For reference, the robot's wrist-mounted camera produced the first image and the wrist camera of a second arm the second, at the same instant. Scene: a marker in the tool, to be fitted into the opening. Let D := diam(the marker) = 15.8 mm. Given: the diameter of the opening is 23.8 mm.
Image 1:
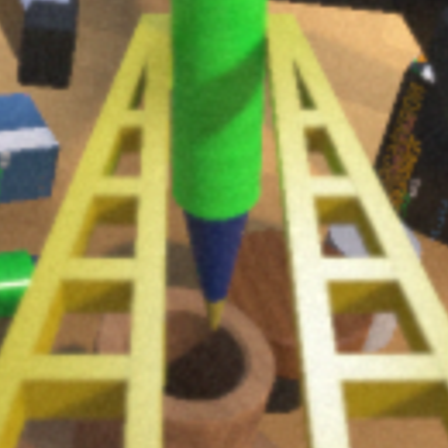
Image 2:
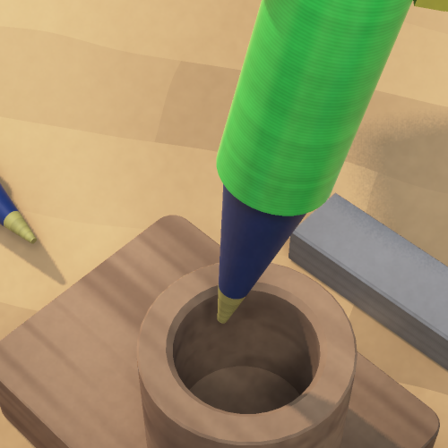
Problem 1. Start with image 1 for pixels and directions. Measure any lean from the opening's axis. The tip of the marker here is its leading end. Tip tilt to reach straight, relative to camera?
5.2° toward the camera.
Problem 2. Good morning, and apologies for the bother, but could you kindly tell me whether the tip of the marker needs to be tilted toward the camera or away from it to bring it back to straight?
Toward
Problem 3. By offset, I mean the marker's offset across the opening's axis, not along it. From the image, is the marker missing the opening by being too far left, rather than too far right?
No
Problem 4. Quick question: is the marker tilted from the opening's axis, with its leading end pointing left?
no
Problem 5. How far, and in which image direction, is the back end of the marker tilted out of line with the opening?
10.8° to the left
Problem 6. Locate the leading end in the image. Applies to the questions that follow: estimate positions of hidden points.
[213, 325]
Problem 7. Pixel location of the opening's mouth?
[186, 349]
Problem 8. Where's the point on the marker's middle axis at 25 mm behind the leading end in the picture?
[215, 225]
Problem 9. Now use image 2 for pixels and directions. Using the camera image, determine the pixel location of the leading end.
[222, 319]
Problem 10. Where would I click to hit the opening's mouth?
[246, 346]
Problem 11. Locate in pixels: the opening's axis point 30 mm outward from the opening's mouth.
[251, 228]
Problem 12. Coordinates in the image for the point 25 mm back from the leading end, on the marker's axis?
[260, 212]
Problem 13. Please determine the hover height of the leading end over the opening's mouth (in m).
0.0072
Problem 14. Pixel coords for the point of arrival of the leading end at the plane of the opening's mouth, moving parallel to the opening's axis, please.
[222, 344]
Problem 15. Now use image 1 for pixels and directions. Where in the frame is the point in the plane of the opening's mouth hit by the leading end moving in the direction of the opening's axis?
[206, 353]
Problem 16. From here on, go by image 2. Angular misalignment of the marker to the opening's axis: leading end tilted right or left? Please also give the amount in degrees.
11.7 deg left
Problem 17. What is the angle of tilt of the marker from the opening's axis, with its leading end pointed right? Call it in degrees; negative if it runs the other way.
-11.7
